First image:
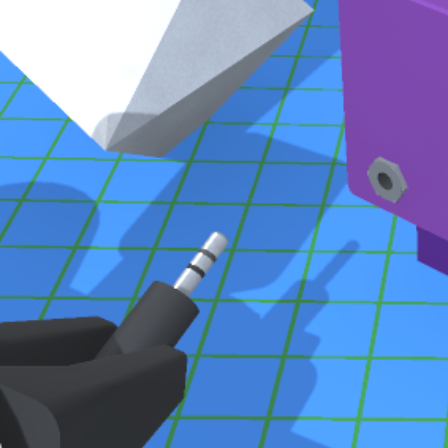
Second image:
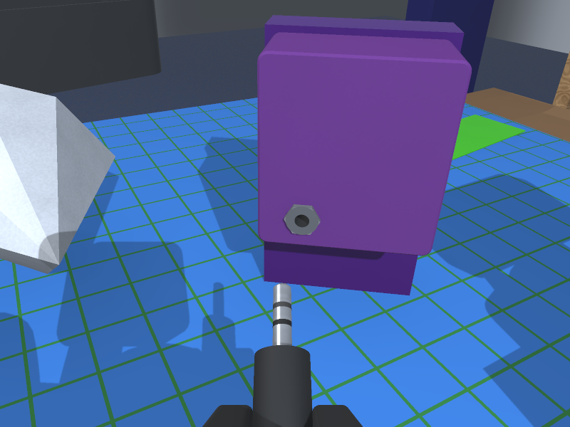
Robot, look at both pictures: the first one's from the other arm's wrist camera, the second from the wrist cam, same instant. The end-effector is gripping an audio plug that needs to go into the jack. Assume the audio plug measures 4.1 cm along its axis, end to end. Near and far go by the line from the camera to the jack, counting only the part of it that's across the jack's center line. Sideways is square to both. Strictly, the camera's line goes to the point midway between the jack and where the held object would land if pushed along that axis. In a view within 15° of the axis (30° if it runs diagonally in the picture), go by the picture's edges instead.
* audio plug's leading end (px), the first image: [221, 236]
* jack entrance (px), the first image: [385, 181]
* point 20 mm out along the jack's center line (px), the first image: [316, 226]
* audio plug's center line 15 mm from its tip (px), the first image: [172, 302]
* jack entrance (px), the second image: [301, 220]
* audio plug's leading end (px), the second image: [282, 286]
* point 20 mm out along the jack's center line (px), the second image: [294, 262]
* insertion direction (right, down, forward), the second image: [0.13, -0.51, 0.85]
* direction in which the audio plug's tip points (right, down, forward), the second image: [0.00, -0.80, 0.60]
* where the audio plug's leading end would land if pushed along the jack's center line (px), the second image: [301, 185]
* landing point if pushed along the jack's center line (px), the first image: [381, 135]
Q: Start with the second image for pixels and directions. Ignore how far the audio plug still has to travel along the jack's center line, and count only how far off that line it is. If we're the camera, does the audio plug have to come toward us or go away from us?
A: away from us
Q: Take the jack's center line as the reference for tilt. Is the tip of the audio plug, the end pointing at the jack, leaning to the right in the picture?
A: No
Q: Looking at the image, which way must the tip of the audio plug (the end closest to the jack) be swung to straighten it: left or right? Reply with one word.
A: right
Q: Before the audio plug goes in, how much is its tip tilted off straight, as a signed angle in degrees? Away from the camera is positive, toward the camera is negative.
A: -21°
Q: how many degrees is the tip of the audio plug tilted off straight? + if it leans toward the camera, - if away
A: +21°
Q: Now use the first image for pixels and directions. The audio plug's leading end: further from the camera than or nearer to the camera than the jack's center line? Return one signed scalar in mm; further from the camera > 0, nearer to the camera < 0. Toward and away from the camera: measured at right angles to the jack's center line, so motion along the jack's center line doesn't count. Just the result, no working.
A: -8
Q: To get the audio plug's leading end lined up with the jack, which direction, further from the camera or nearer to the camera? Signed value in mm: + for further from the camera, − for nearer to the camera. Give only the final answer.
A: 8
